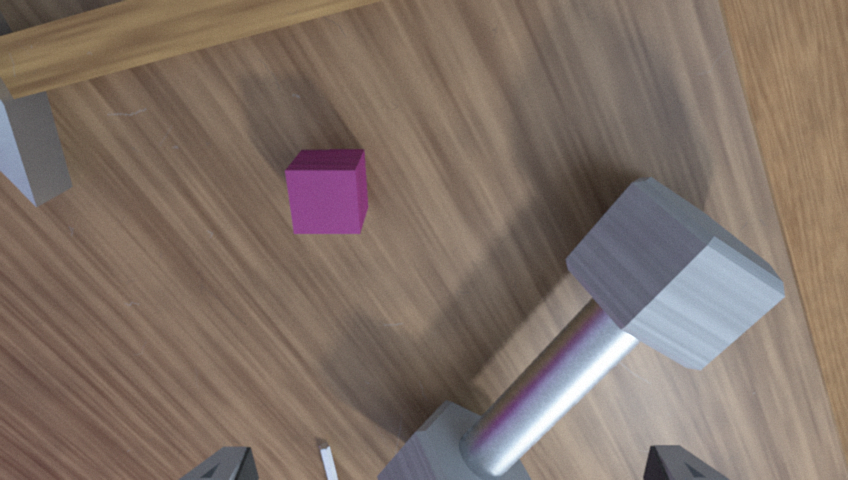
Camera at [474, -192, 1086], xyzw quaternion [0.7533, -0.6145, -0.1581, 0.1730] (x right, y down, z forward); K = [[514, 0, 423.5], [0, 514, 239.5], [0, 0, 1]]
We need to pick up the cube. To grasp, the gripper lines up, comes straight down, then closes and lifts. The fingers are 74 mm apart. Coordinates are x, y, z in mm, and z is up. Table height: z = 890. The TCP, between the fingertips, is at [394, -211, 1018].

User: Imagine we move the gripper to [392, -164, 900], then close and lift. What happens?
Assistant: It's held firmly, and lifts cleanly.
